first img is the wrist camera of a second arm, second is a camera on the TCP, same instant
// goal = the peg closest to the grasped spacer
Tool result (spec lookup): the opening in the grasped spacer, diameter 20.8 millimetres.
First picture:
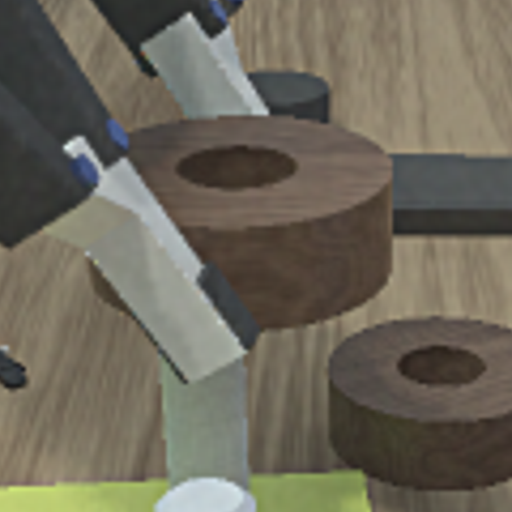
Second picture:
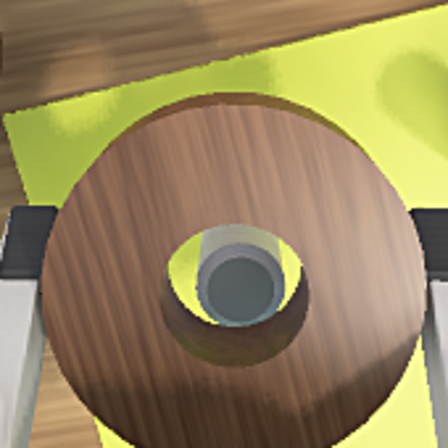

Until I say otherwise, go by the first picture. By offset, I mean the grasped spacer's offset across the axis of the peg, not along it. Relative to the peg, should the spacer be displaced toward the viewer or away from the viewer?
Away from the viewer
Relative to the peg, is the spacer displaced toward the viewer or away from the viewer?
Toward the viewer
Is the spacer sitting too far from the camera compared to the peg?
No
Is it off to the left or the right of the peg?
right
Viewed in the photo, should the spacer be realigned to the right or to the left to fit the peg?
Left
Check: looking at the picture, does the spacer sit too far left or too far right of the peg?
Too far right
